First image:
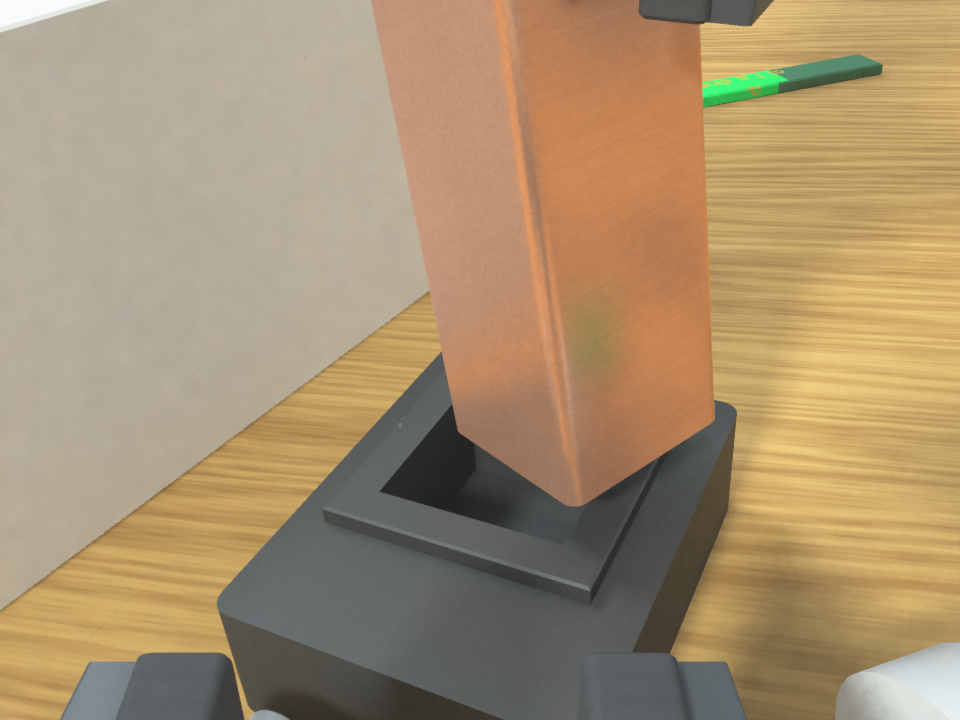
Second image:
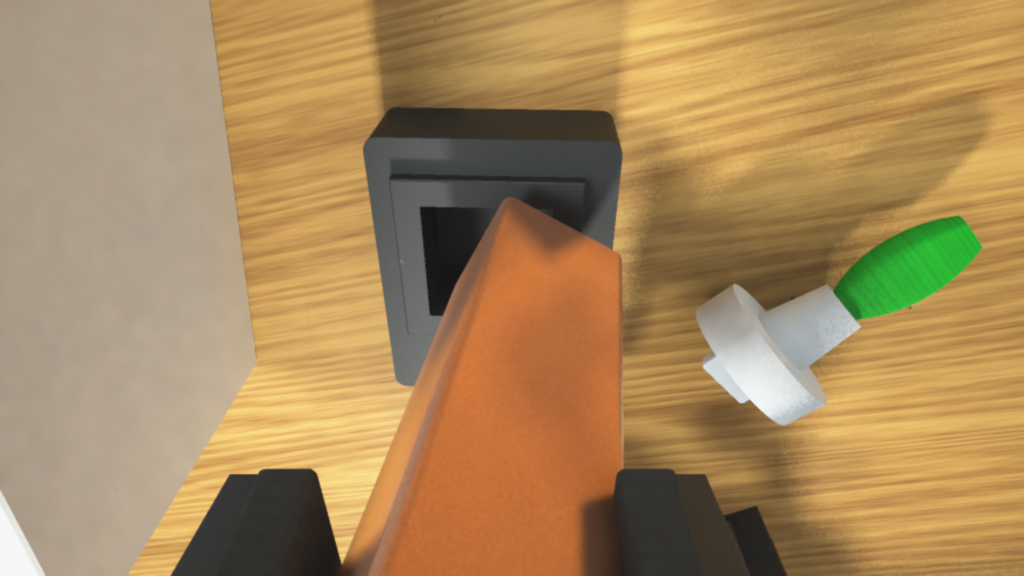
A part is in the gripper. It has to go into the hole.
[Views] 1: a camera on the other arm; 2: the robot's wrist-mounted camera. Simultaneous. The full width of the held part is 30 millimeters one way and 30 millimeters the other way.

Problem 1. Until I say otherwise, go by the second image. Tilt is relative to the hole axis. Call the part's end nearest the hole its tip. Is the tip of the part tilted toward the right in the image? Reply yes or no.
yes
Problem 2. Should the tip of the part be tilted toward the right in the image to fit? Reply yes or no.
no
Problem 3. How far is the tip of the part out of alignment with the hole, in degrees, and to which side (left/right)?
5.4 degrees, right
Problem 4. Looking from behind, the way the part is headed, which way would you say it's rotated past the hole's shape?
Clockwise.
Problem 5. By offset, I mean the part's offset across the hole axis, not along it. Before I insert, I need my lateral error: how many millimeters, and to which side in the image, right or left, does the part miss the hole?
11.3 mm, right
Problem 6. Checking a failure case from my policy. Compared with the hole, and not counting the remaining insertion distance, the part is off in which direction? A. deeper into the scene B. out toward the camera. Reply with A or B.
B
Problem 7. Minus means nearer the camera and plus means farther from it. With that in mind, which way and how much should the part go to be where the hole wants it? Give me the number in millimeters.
+3.8 mm
